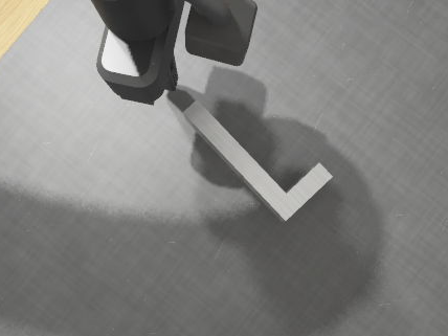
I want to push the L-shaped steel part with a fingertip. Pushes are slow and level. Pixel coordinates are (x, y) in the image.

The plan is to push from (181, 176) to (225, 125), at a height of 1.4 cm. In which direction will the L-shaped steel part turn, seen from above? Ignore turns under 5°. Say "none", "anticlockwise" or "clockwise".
clockwise
